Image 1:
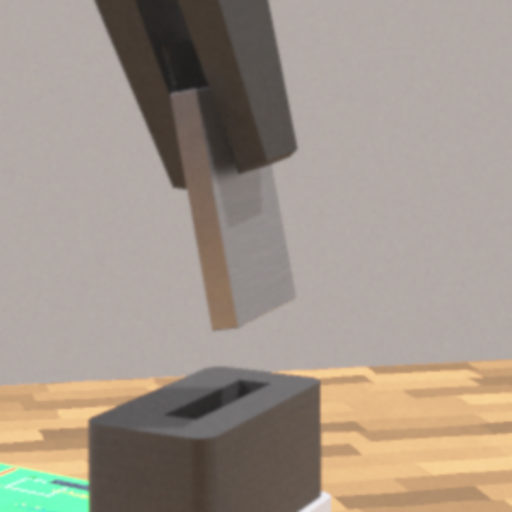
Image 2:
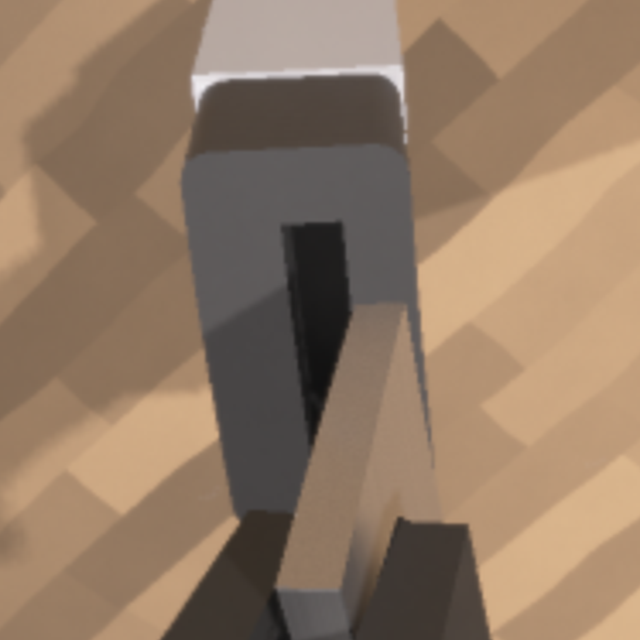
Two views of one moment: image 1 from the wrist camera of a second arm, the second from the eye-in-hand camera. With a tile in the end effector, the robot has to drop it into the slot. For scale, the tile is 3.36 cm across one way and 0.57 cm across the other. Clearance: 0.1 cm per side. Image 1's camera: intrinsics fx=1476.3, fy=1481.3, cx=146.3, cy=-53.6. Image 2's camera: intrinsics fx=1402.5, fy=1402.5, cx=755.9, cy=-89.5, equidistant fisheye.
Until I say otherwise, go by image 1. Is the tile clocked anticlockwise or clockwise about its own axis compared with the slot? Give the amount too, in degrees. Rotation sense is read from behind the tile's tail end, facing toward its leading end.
3.7° anticlockwise

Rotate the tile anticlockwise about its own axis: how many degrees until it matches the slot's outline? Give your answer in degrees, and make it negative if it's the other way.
-3.7

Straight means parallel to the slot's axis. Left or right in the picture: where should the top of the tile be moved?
Right

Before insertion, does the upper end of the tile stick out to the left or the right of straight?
left

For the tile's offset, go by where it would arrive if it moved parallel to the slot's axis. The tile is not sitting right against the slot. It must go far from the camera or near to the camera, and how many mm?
Far from the camera, by 4.1 mm.

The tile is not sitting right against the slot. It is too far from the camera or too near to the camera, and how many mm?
Too near to the camera, by 4.1 mm.

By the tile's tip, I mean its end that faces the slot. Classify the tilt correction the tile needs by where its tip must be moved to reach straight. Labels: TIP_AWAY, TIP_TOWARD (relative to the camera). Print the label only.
TIP_AWAY

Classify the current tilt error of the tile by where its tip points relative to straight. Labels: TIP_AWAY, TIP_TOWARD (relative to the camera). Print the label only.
TIP_TOWARD

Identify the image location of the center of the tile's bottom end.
[256, 314]

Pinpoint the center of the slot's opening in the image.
[219, 398]

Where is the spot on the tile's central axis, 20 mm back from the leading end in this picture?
[238, 217]

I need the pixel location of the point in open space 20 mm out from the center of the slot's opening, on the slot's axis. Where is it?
[218, 301]

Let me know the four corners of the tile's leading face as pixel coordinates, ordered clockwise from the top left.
[212, 331], [272, 301], [296, 298], [238, 328]

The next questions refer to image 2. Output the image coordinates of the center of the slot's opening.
[325, 346]

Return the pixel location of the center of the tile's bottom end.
[401, 423]

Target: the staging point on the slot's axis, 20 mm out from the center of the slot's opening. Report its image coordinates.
[327, 435]

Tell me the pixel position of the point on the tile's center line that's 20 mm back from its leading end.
[380, 532]

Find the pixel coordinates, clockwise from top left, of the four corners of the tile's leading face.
[355, 303], [405, 302], [445, 530], [400, 531]

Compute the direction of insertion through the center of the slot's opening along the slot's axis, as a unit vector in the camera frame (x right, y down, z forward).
[-0.28, -0.24, 0.93]

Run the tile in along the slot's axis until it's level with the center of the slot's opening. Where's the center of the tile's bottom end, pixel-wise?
[393, 344]

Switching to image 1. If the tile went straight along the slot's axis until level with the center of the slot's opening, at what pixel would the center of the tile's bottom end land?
[257, 403]

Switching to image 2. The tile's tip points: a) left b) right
b

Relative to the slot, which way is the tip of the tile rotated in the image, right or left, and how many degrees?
Right, 10.4 degrees
